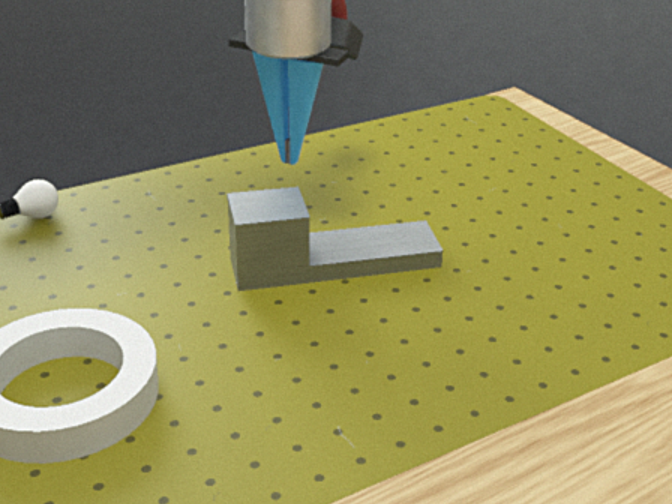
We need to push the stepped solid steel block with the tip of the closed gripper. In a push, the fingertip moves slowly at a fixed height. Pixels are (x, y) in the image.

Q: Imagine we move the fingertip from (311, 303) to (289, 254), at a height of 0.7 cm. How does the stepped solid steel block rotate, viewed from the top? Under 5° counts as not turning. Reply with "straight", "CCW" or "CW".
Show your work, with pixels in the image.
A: In the image, it goes mostly up.
The center of mass is at (304, 242). Projected to the push's height, it's at (304, 258).
The push's line passes left of the center of mass.
Pushing up, left of the center of mass, turns it clockwise.
Answer: CW
